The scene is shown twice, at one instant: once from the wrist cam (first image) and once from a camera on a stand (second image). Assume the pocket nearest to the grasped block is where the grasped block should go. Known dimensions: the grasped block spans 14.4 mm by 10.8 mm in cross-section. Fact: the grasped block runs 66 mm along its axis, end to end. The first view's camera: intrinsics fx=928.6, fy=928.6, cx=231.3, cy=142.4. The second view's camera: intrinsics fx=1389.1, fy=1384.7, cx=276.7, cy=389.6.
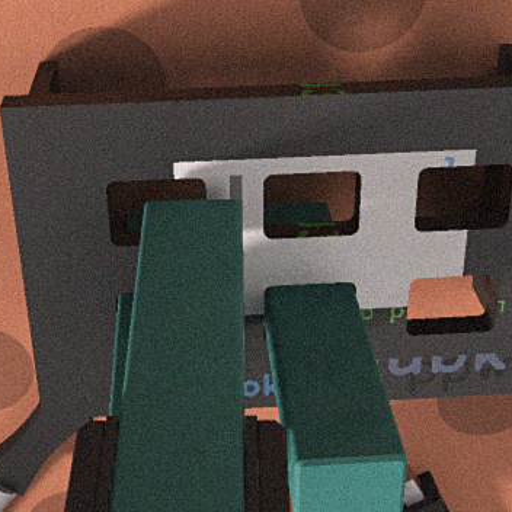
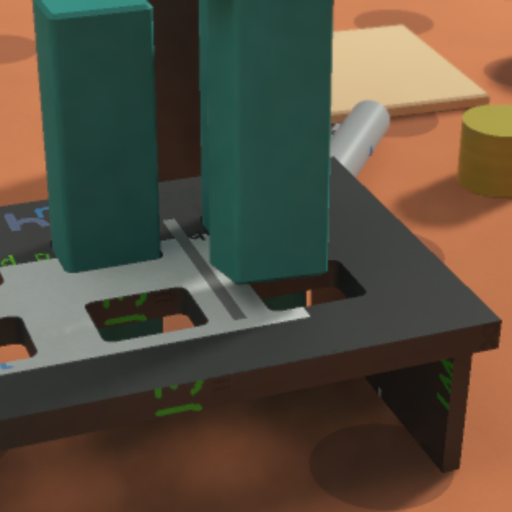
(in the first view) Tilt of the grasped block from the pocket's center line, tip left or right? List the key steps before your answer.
Tip at (194, 224)
30 mm back along its center line: (186, 382)
If it were straight, that would be at (200, 349)
The difference has a component of 14.3 px left
At about 8.01 px/mm, that's 14.3 / 8.01 = 1.8 mm
Its rear end leans asin(1.8 / 30) = 3° that way, so its tip points right
Answer: right

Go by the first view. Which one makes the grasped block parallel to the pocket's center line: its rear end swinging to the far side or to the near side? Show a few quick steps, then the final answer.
If it were straight, the grasped block would be seen about 31° from end-on
It's seen about 42° from end-on
Its rear end leans 42 - 31 = 11° to the far side, so its tip points to the near side
Answer: near side

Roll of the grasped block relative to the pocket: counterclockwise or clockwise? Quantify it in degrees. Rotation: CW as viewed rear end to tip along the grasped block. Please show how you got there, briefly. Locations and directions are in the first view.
Across its tip, its midline runs from (151, 226) to (238, 223)
Matched to the pocket, that would run from (151, 225) to (238, 224)
So it's rolled about 1° counterclockwise
Answer: counterclockwise, 1 deg

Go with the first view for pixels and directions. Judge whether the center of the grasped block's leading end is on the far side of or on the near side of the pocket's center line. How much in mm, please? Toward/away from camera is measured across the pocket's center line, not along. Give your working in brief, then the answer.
The first view: tip at (194, 224), pocket at (157, 212)
The second view: tip at (268, 270), pocket at (305, 284)
Let g be the gap along the axis, d the offset away from the first view's camera, and s the offset to the right in the first view
s ≈ 5.6 mm
In the first view it looks 1.8 mm out along the axis: 0.5 g + 0.87 d - 0.03 s = 1.8
In the second view it looks 1.9 mm out along the axis: 0.87 g + 0.45 d - 0.18 s = 1.9
Solving: g = 3.1 mm, d = 0.5 mm
Answer: far side, 0.5 mm

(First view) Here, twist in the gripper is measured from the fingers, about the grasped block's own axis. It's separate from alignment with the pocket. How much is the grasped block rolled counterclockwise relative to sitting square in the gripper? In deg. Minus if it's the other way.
1

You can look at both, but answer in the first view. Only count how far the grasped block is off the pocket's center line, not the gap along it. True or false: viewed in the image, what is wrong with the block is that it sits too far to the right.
True
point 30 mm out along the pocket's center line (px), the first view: (155, 332)
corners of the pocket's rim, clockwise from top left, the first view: (105, 181), (205, 177), (207, 242), (111, 247)
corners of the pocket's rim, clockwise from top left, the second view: (242, 275), (337, 258), (370, 294), (271, 313)
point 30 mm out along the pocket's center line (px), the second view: (311, 88)
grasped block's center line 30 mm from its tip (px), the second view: (269, 57)
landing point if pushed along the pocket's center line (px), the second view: (267, 289)
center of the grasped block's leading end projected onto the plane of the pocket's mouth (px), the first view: (194, 214)

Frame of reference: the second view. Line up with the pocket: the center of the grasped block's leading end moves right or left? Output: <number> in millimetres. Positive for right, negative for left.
5.4

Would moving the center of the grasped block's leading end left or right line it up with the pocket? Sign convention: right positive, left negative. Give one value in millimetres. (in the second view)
5.4
